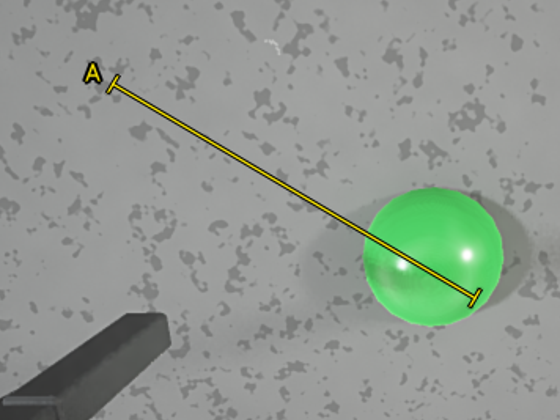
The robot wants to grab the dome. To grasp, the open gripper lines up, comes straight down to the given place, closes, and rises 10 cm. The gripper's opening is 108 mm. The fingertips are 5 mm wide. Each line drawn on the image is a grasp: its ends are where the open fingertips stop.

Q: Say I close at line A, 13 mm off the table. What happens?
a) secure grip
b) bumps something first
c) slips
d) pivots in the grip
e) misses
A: b
